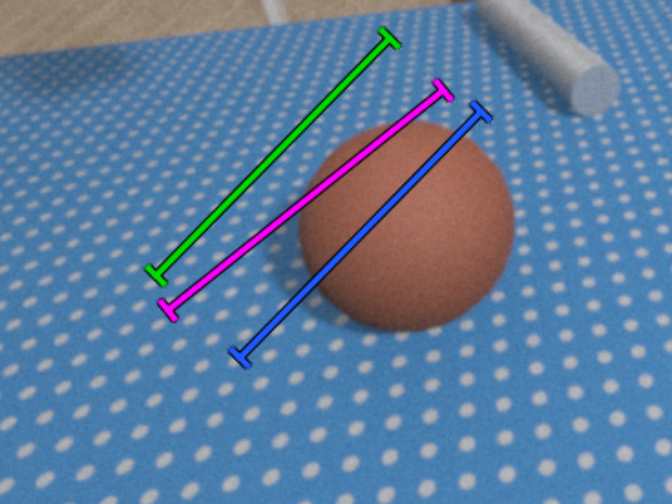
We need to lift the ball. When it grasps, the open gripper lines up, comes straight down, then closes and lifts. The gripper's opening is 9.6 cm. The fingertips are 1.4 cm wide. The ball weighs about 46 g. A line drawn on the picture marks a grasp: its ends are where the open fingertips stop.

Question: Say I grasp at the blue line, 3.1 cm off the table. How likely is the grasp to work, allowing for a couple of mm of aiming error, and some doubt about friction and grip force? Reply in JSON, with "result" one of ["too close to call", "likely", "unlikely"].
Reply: {"result": "likely"}
